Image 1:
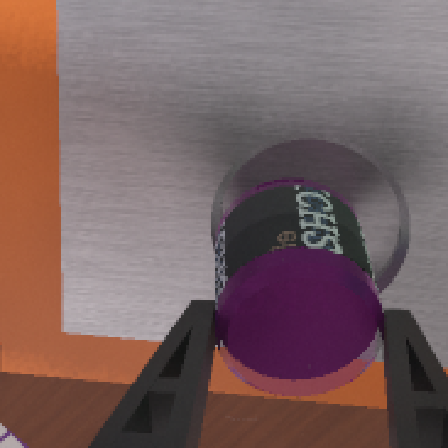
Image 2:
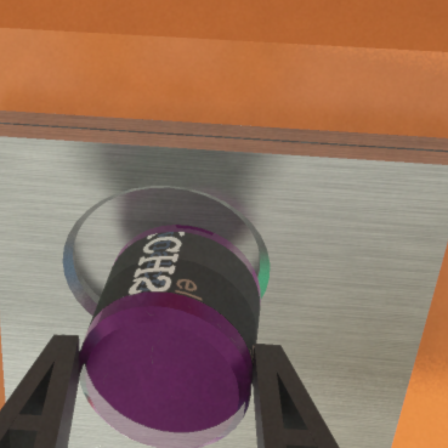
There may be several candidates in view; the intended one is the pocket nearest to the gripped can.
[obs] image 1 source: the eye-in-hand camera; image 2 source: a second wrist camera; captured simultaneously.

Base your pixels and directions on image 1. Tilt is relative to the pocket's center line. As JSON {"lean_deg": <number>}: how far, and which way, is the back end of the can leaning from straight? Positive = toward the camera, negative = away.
{"lean_deg": -9}
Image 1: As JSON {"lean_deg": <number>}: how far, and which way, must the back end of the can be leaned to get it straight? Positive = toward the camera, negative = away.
{"lean_deg": 9}
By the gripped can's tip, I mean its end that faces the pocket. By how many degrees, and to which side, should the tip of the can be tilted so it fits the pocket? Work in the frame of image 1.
7° to the right
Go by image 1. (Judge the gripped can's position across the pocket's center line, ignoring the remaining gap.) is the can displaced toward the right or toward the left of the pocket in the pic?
toward the left
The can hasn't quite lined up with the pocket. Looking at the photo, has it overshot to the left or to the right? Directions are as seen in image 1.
It has overshot to the left.
